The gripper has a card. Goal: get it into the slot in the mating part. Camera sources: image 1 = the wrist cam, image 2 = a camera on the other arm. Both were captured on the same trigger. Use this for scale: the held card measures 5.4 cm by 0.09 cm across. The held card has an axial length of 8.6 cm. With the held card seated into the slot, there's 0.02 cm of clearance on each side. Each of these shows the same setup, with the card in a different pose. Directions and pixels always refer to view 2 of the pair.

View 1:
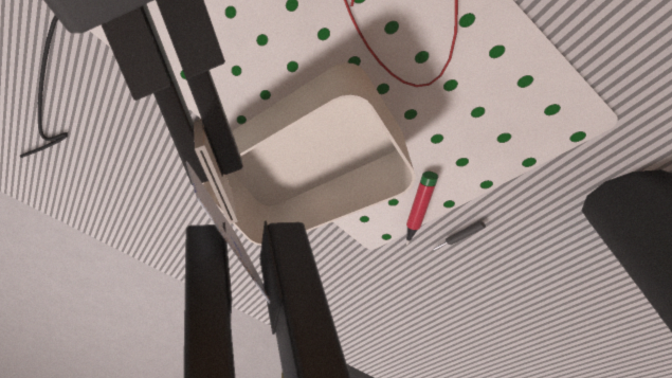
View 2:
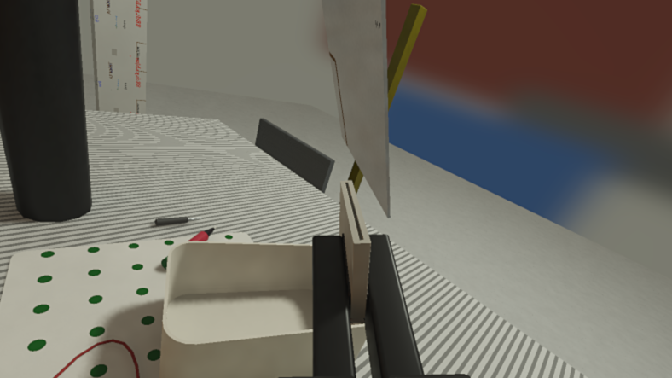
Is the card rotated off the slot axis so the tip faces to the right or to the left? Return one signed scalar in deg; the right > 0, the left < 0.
7
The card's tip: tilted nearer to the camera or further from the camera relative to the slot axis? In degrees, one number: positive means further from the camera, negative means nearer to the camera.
20
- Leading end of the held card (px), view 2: [362, 171]
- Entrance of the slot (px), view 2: [352, 205]
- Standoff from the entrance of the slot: 16.5 mm

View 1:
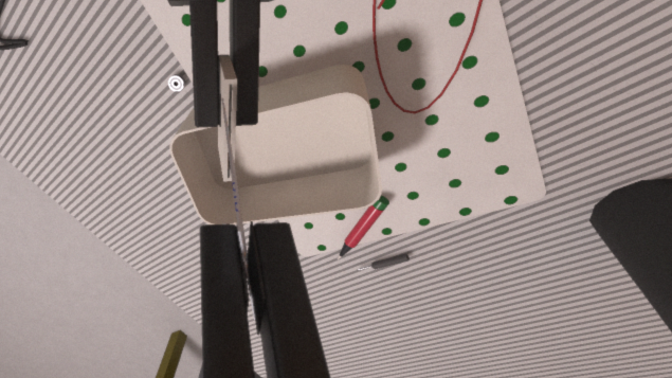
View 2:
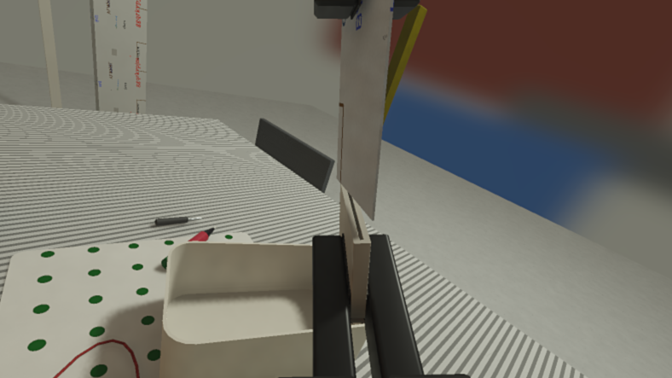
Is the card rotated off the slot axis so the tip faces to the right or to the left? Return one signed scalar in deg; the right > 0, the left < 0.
-1
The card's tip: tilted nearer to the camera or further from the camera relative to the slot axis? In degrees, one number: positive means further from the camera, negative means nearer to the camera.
-5
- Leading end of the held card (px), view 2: [351, 196]
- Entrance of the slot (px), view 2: [352, 205]
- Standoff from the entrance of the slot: 2.8 mm
